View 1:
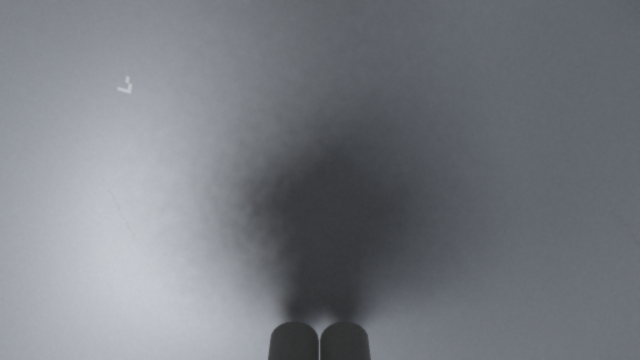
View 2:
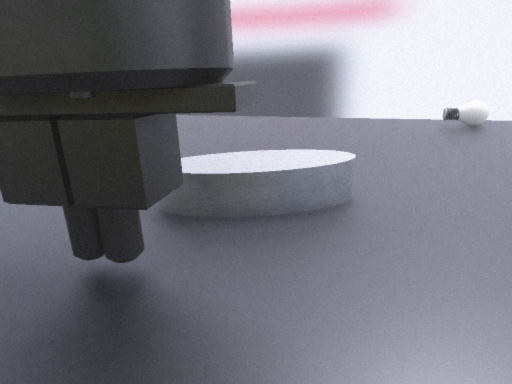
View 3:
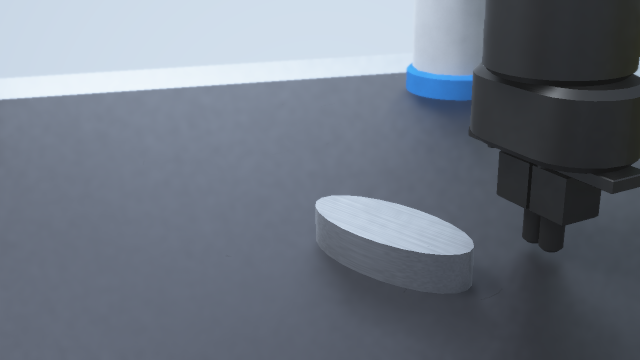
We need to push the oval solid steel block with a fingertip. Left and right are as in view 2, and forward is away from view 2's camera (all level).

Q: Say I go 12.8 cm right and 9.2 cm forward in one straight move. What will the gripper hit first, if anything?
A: The oval solid steel block
